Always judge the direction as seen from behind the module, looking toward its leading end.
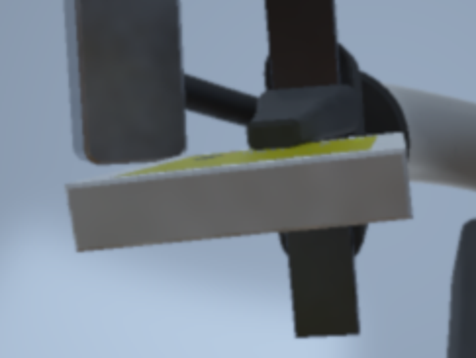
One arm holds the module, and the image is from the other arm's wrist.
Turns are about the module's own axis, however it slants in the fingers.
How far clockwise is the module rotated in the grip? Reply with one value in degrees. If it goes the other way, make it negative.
2
